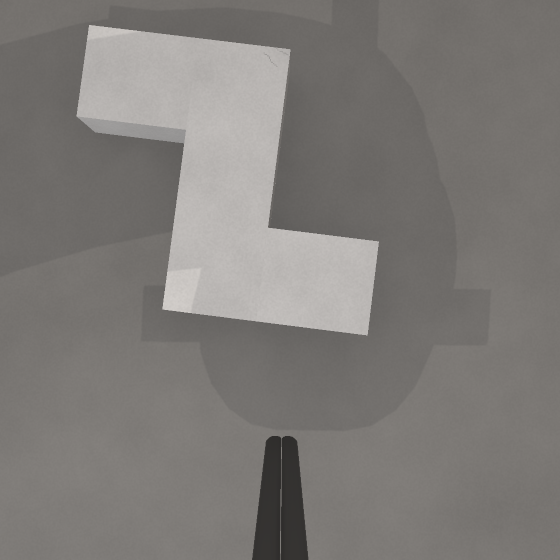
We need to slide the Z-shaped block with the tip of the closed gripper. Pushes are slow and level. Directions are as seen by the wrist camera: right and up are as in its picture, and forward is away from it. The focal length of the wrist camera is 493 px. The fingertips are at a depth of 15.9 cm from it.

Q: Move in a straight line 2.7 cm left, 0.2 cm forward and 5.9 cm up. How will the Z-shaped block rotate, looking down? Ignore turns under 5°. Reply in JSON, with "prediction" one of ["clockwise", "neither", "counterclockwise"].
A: {"prediction": "clockwise"}
